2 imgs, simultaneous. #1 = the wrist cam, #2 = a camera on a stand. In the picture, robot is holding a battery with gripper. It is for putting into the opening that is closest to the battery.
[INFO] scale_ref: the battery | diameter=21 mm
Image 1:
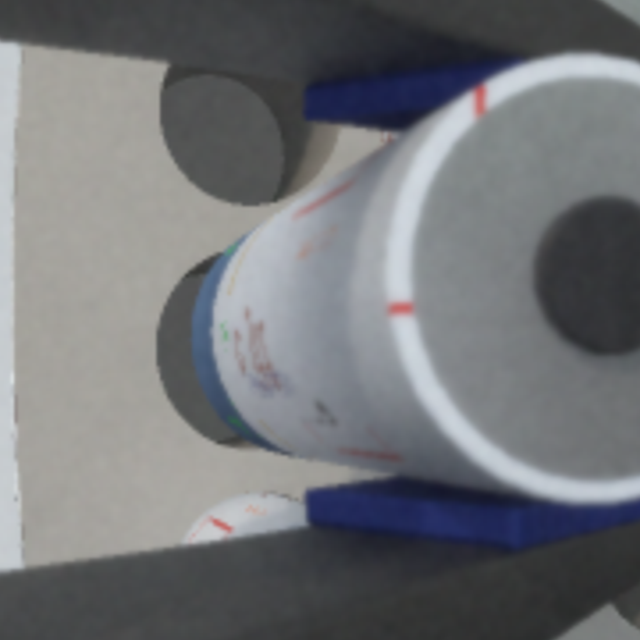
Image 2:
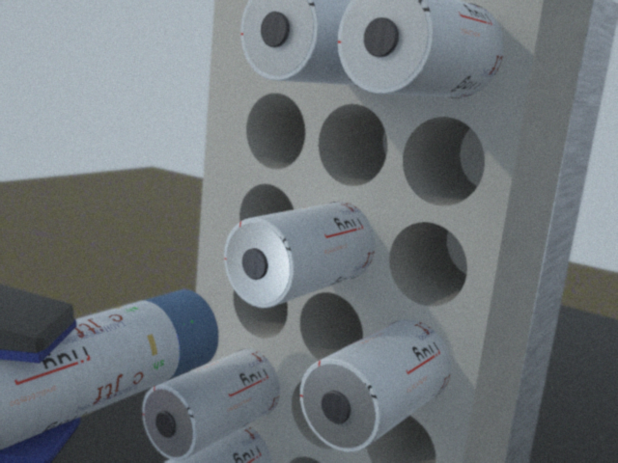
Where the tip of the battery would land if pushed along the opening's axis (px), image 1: [250, 348]
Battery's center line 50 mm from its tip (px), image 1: [469, 303]
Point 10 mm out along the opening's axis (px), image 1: [265, 345]
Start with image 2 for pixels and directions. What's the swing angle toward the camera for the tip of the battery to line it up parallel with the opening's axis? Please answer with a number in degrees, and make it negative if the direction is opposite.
0.0
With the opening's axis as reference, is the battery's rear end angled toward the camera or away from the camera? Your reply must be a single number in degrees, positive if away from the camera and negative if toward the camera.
0.0
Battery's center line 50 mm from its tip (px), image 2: [17, 387]
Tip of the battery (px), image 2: [191, 327]
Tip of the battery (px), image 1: [301, 337]
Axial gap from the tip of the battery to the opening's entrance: 28.5 mm
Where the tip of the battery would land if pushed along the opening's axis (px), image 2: [260, 303]
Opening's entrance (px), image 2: [259, 303]
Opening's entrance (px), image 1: [249, 348]
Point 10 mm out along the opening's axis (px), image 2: [237, 311]
